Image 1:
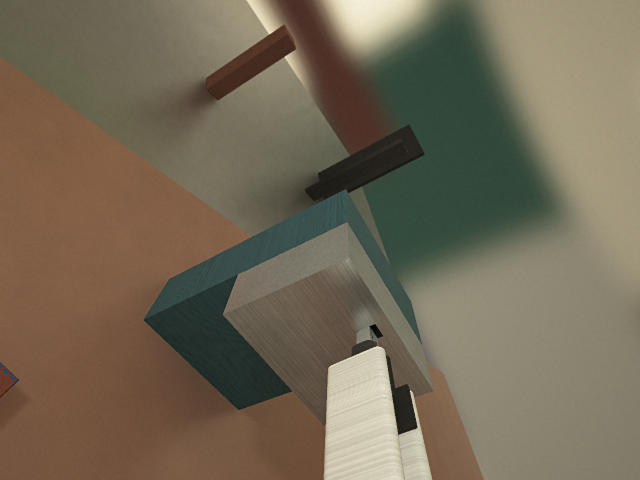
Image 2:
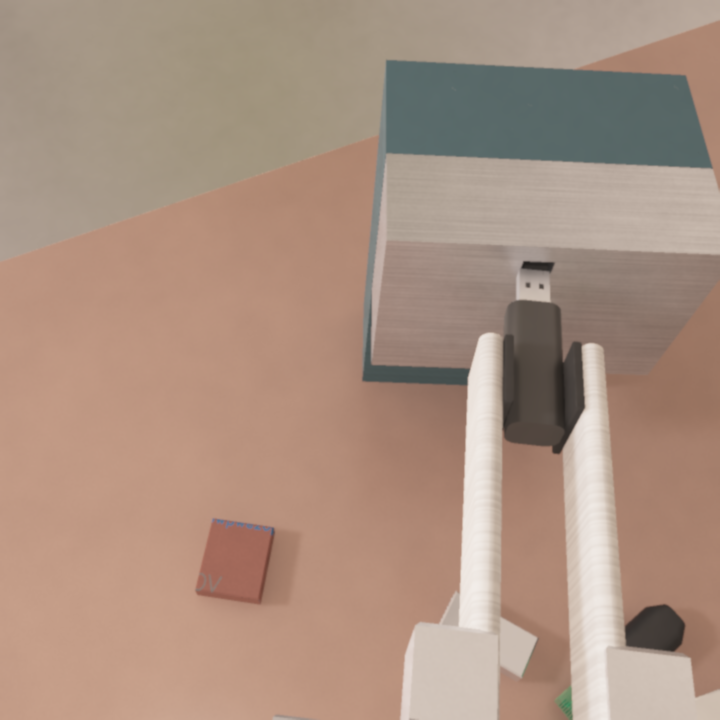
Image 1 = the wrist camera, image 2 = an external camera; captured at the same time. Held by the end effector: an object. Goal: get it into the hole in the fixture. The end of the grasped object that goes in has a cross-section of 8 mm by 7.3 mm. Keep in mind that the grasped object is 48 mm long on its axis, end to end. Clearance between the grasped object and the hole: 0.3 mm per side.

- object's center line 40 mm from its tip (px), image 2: (533, 404)
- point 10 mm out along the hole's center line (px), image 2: (539, 301)
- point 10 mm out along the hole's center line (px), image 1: (373, 349)
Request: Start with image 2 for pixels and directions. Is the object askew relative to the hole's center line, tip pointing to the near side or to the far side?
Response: far side
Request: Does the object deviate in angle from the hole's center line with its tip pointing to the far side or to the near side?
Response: far side
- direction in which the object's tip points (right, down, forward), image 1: [0.05, -0.42, 0.91]
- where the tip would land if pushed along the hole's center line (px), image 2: (531, 275)
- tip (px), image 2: (531, 277)
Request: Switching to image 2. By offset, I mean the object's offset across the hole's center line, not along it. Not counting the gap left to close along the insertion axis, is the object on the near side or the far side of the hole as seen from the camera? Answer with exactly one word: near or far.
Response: far
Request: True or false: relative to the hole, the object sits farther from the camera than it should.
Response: True
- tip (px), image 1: (366, 335)
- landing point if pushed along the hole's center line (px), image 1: (366, 333)
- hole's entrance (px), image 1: (371, 333)
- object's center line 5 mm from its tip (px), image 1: (366, 342)
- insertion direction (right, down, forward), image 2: [0.02, -0.86, 0.51]
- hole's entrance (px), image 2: (535, 270)
